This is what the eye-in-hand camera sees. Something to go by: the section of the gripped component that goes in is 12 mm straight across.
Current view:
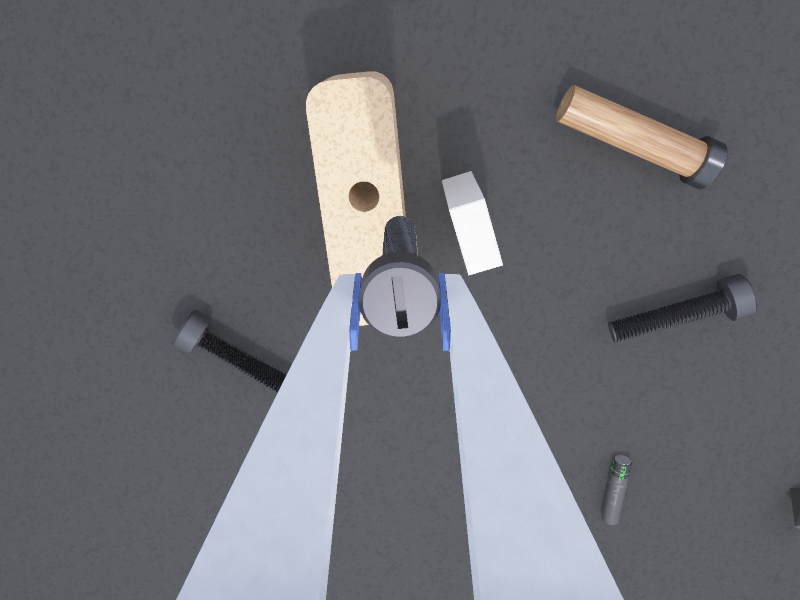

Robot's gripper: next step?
Shift the gripped component 16.0 mm to the left and 3.0 mm toward the top of the picture. Then slide it straight in.
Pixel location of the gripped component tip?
x=400, y=230
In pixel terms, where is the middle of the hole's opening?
x=363, y=196
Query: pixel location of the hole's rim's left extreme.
x=348, y=196
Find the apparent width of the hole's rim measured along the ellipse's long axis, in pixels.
31
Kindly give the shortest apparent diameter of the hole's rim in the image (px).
30
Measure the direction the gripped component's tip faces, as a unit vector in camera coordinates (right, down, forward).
[0.00, -0.38, 0.93]
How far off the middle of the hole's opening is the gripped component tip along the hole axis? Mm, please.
Hard to tell from nearly end-on: roughly 18 to 48 mm. A look from the side would help.
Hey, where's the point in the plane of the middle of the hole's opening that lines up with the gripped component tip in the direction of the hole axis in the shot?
x=400, y=203
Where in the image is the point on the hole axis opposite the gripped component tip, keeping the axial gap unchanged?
x=357, y=222
